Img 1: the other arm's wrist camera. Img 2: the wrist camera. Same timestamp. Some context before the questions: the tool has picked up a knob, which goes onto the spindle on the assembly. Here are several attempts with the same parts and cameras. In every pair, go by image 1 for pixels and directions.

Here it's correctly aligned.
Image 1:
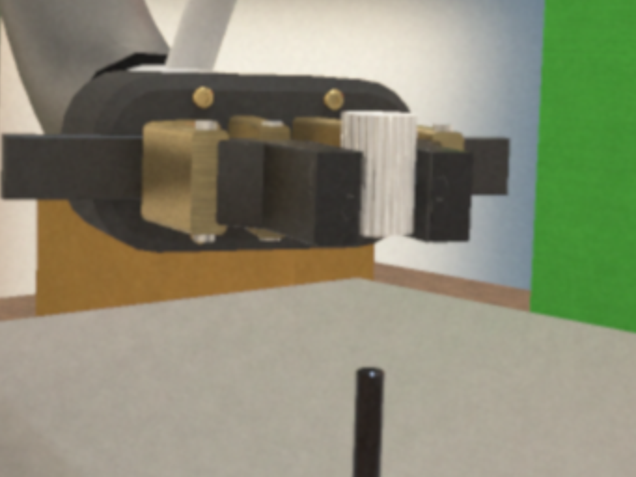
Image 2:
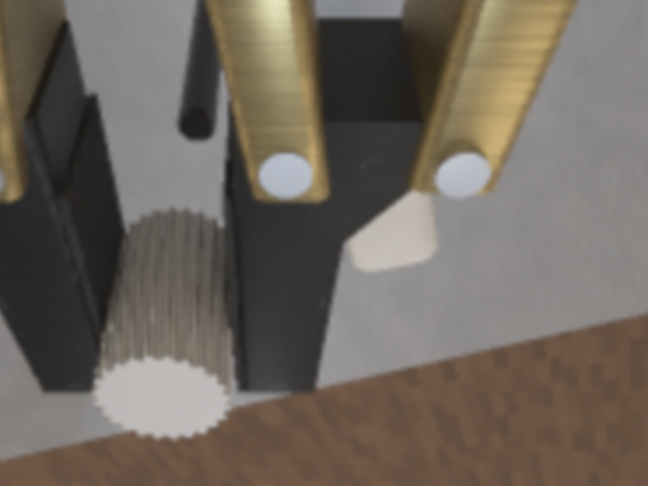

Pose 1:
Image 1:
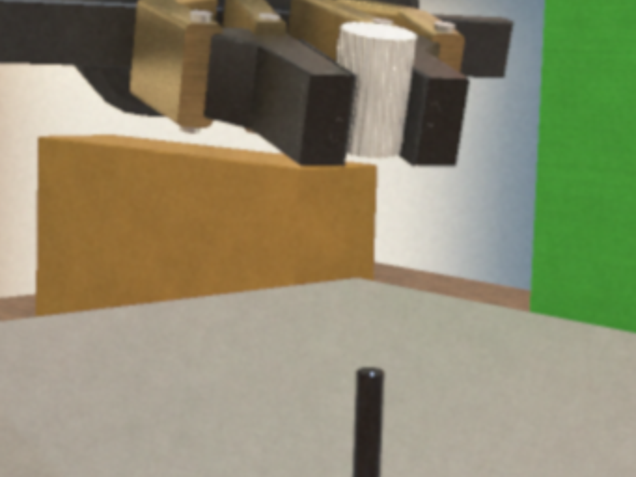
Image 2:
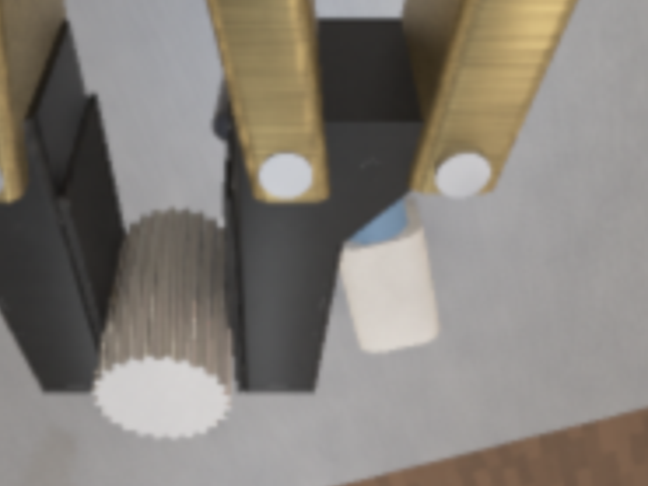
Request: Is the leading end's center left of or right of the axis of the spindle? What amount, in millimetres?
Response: Left, 3.2 mm

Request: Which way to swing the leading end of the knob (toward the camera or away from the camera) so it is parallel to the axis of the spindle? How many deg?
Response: Toward, 12°

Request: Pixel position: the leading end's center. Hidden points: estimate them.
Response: (362, 147)

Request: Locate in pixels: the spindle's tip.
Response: (370, 369)

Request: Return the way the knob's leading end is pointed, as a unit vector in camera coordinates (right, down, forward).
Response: [-0.12, 0.94, 0.31]

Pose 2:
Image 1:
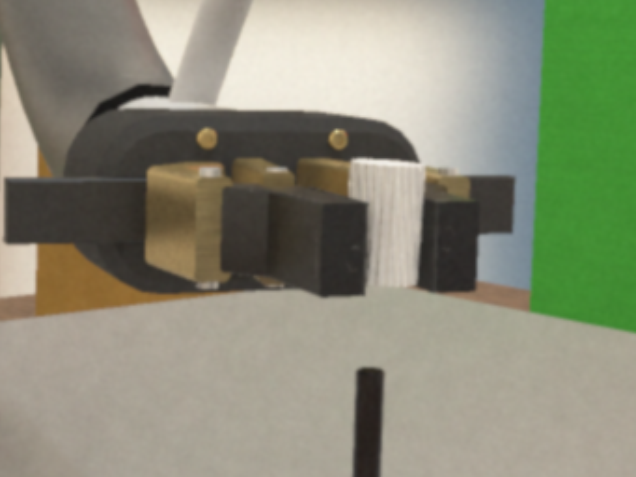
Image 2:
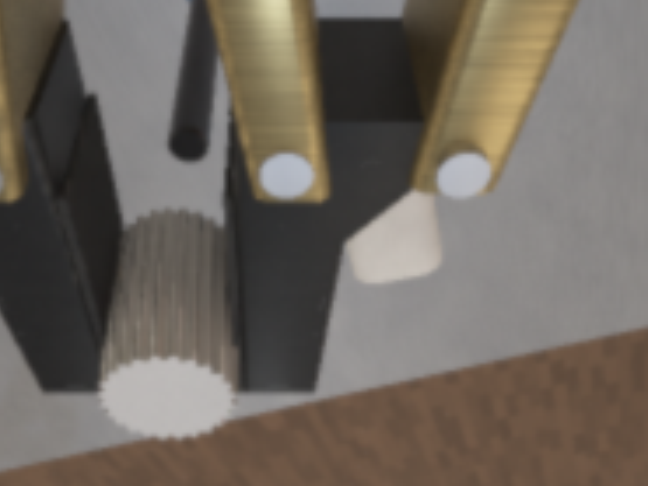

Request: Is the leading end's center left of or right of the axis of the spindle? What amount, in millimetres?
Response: Right, 1.2 mm

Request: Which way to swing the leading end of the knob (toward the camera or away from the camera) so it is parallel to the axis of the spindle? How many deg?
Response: Away, 1°

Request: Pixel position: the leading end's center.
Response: (379, 280)

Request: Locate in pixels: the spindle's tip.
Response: (370, 369)

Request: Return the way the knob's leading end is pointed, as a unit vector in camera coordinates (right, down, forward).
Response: [-0.07, 0.99, 0.09]

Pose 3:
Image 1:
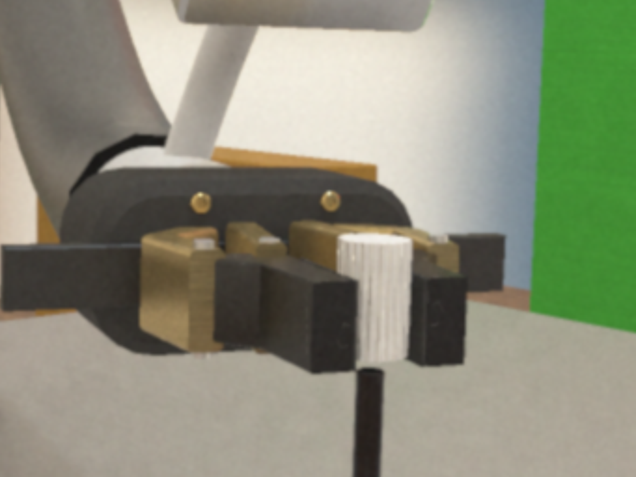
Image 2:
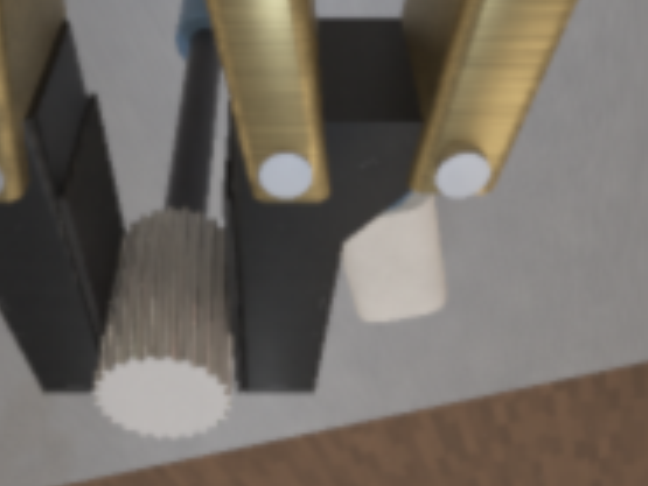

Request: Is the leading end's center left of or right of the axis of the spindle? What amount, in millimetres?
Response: 0.0 mm

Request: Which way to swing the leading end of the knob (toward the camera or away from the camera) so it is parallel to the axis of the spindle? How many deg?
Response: 0°

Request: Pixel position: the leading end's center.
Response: (370, 354)

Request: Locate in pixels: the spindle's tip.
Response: (370, 369)

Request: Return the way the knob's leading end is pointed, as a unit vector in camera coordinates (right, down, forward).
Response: [-0.03, 0.99, 0.10]

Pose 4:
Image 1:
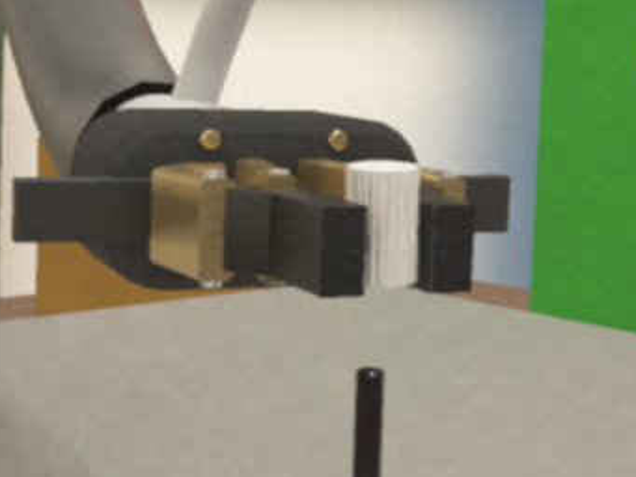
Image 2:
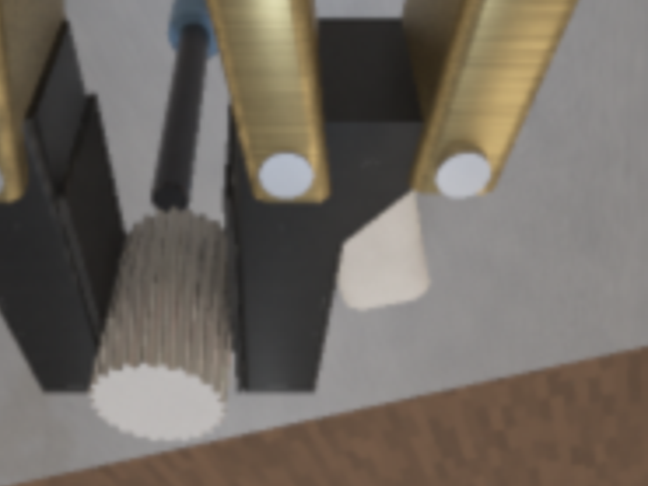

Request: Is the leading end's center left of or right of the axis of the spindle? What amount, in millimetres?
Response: Right, 1.4 mm

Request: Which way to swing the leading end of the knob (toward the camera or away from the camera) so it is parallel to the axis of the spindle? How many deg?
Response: Toward, 3°

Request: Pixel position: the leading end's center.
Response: (380, 279)

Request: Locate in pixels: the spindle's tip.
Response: (370, 369)

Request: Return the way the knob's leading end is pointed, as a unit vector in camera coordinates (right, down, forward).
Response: [-0.01, 0.99, 0.16]
